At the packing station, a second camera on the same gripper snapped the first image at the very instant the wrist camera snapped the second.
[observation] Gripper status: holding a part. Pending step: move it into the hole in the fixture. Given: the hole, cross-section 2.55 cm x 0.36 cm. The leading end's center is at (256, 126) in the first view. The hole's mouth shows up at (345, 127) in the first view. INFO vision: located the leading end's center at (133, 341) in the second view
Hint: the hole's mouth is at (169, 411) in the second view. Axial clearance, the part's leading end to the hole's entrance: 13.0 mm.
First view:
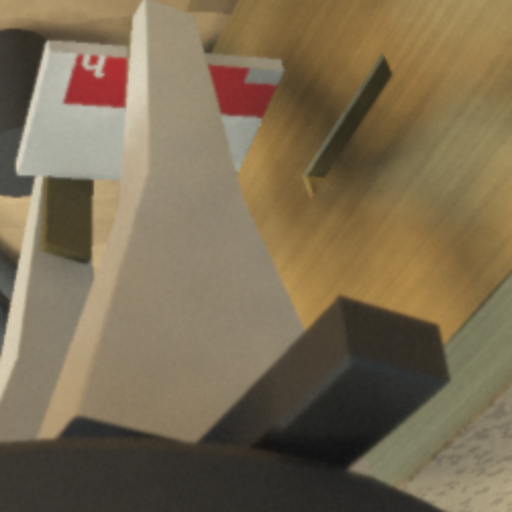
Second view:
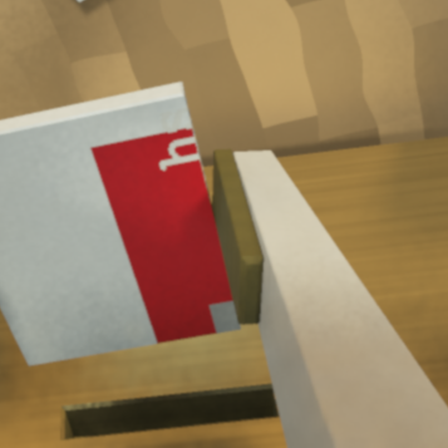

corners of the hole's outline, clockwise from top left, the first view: (381, 55), (390, 74), (310, 194), (304, 176)
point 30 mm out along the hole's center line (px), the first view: (153, 107)
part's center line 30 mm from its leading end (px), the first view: (45, 111)
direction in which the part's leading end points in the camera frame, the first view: [0.97, 0.06, 0.23]
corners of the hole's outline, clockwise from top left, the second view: (64, 408), (272, 386), (278, 414), (63, 436)
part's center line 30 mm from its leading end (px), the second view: (56, 132)
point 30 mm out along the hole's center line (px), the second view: (139, 245)
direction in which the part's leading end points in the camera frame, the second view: [0.24, 0.79, 0.57]
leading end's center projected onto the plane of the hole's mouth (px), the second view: (146, 404)
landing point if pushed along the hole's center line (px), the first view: (334, 133)
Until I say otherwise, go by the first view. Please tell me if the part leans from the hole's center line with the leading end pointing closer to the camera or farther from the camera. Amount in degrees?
closer, 7°
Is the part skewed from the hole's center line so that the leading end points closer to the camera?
yes
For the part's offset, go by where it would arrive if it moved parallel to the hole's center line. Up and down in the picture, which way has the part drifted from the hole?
Down
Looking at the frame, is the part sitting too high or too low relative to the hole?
Too low
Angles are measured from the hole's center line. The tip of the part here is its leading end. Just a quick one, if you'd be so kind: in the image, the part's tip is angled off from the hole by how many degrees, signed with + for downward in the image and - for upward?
-2°
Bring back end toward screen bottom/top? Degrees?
Toward screen top, 2°
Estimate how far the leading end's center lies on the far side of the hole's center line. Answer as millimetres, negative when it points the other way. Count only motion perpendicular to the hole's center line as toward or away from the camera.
+3
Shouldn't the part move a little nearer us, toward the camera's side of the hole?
Yes
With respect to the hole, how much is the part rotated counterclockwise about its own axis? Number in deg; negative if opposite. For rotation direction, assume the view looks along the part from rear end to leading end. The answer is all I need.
-1
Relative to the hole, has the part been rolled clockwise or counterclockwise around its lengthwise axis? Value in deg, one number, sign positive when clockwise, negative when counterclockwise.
+1
